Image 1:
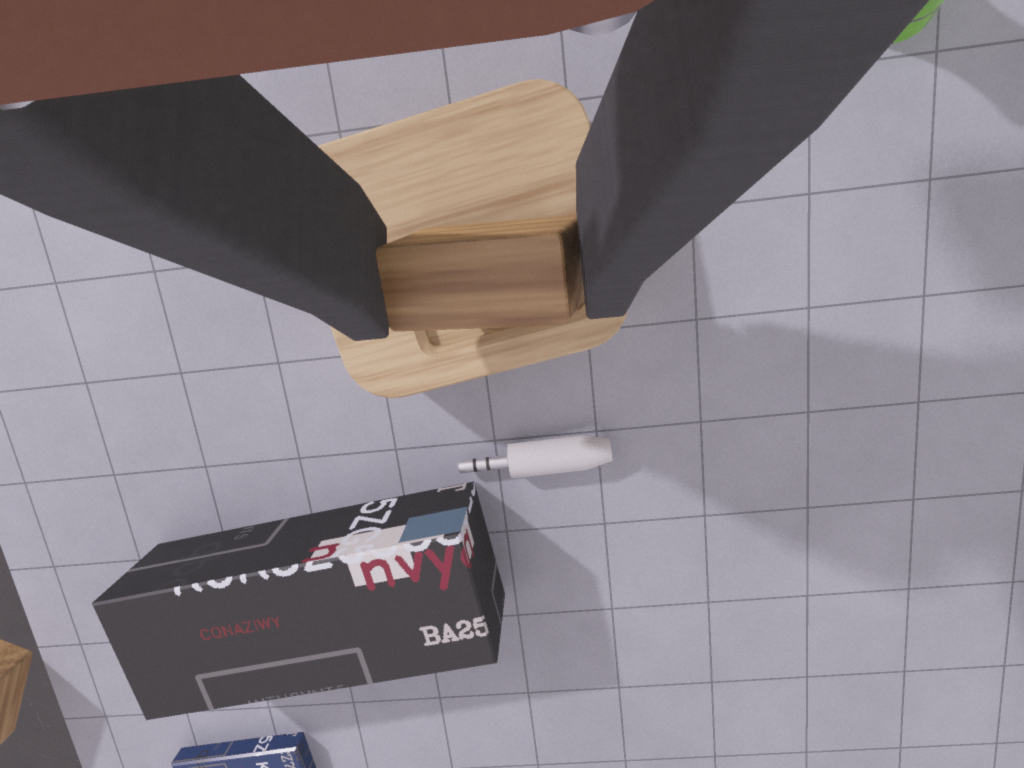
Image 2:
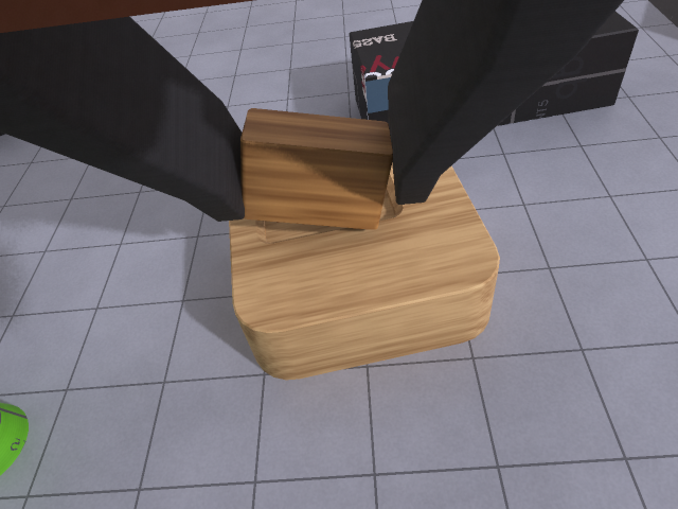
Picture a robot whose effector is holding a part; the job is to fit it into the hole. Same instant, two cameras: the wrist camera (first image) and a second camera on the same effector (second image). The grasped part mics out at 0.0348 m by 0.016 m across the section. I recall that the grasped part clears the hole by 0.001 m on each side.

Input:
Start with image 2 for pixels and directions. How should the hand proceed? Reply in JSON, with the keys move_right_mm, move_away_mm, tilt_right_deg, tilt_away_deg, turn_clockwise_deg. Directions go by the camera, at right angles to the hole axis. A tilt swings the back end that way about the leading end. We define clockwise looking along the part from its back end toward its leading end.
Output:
{"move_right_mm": 4.0, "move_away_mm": 6.6, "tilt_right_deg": -14, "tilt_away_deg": -3, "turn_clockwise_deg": -10}
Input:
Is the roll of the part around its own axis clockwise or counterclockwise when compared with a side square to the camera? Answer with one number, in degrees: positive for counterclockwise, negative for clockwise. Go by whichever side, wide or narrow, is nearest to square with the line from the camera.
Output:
2
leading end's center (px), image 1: [504, 260]
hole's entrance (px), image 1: [496, 291]
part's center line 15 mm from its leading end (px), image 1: [482, 276]
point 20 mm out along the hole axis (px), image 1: [488, 306]
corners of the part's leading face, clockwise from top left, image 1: [421, 227], [584, 213], [591, 293], [433, 301]
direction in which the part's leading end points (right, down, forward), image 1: [0.27, -0.37, 0.89]
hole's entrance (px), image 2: [326, 204]
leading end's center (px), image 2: [311, 206]
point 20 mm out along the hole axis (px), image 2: [315, 145]
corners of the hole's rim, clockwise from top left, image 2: [259, 197], [382, 171], [397, 211], [264, 239]
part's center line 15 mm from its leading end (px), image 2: [316, 157]
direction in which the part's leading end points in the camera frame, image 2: [-0.12, 0.73, 0.68]
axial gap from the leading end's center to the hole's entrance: 6 mm
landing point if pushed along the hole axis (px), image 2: [314, 222]
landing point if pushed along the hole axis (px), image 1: [506, 257]
